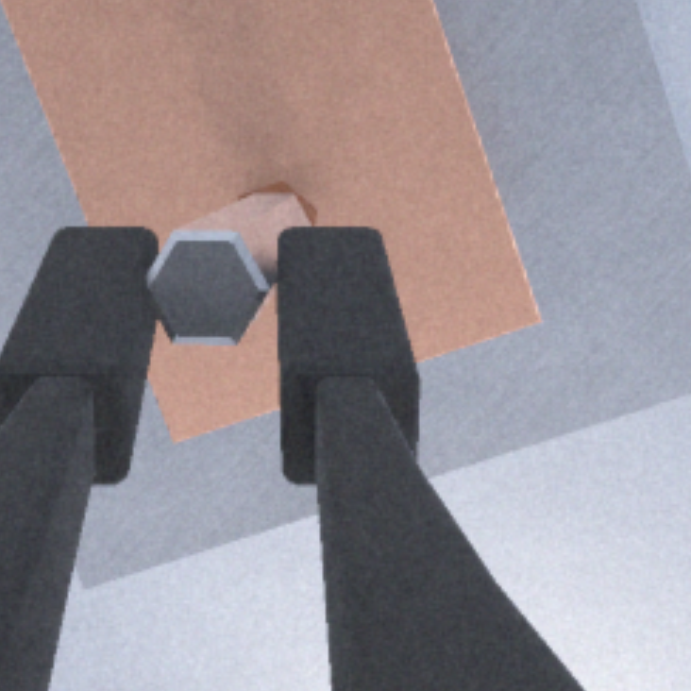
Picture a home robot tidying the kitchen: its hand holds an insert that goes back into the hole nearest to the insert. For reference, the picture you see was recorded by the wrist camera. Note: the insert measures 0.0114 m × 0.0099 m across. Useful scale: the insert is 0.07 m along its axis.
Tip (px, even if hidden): [274, 229]
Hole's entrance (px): [274, 225]
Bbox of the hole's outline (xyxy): [231, 182, 316, 267]
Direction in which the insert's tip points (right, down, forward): [0.10, 0.00, 1.00]

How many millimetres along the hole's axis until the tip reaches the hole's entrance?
Unclear from nearly end-on: about 0 to 16 mm. A side view would help.
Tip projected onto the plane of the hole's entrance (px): [275, 219]

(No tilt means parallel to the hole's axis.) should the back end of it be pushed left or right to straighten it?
right

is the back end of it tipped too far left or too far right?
left

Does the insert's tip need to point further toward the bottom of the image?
No

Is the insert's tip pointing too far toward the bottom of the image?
Yes

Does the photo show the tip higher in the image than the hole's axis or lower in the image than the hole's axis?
Higher

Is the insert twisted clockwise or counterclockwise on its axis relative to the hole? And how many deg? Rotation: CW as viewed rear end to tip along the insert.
20.0 degrees clockwise
